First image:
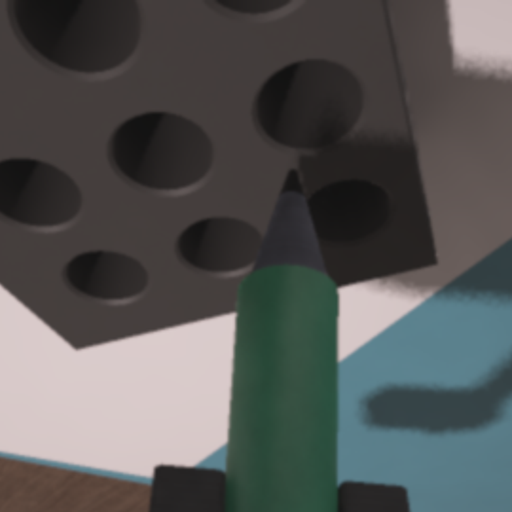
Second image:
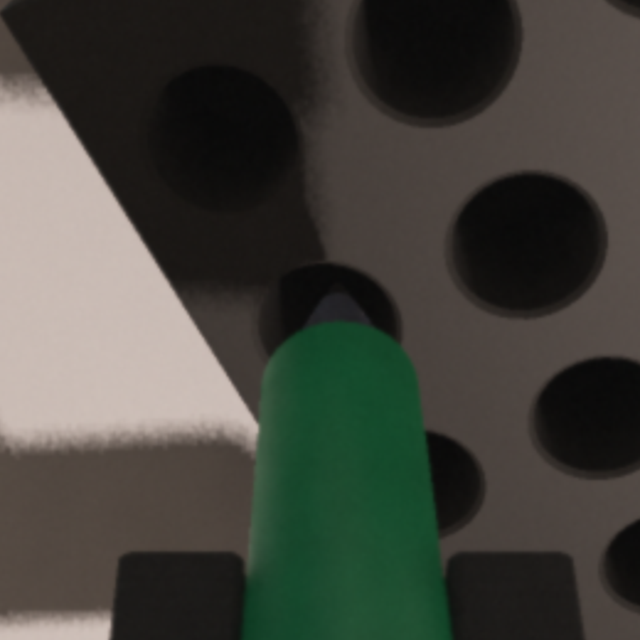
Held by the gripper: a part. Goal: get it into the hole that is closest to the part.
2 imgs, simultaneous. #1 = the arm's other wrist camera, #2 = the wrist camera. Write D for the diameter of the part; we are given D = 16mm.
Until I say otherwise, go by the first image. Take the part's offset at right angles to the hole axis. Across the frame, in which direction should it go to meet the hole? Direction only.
right
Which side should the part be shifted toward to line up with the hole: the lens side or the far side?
the lens side
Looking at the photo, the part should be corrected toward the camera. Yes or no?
Yes
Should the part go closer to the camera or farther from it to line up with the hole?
Closer
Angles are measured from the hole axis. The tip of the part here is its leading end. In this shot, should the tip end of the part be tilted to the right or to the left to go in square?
It should be tilted to the left.
